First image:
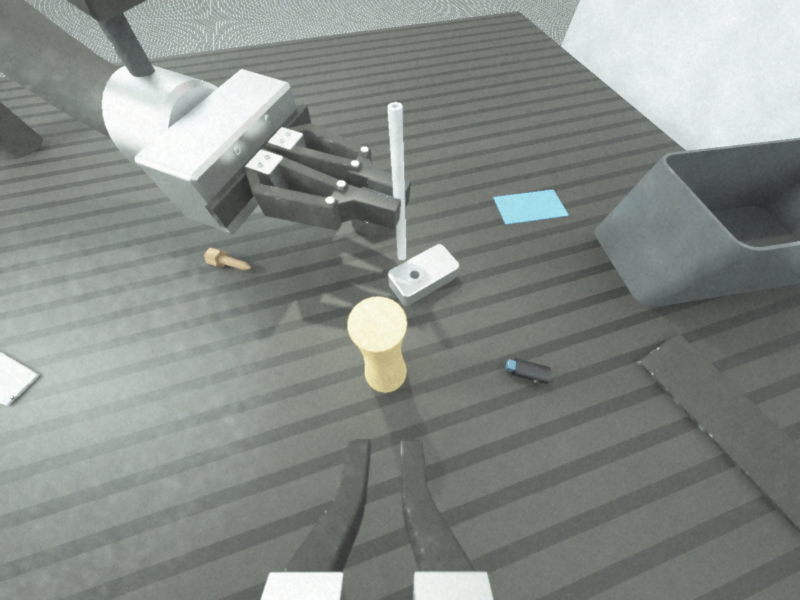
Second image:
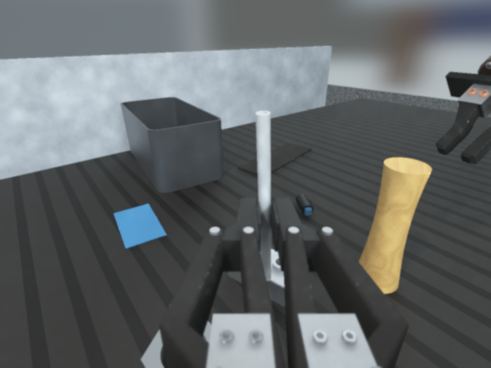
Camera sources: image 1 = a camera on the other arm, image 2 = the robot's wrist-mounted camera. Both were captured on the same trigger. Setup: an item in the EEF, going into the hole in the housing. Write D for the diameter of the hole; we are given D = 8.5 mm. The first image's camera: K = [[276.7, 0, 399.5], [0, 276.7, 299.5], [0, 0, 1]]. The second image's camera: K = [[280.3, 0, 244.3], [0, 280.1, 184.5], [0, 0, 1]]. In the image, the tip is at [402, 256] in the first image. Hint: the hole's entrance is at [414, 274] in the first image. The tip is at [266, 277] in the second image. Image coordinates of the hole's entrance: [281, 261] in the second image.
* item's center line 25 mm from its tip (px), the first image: [401, 235]
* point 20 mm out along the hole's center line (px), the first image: [416, 260]
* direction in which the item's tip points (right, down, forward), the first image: [0.04, 0.51, 0.86]
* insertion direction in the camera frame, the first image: [-0.01, 0.45, 0.89]
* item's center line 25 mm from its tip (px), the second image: [265, 250]
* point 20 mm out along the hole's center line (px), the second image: [282, 240]
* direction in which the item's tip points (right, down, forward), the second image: [0.05, 0.86, 0.51]
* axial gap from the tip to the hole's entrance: 1.0 mm
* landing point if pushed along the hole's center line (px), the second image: [266, 278]
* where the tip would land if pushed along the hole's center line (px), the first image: [402, 257]

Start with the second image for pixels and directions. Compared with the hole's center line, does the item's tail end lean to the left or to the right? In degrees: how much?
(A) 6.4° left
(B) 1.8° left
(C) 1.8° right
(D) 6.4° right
B

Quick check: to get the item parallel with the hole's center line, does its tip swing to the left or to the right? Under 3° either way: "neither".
neither

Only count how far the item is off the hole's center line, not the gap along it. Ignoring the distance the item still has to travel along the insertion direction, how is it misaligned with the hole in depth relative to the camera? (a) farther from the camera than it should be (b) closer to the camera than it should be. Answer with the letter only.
b

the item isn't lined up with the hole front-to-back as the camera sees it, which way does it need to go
back, away from the camera

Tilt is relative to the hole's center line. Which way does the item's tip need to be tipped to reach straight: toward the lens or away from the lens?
Toward the lens, by 3.7°.

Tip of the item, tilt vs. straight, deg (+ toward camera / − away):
-3.7°

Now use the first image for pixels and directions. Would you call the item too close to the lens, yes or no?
No

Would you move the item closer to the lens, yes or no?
Yes
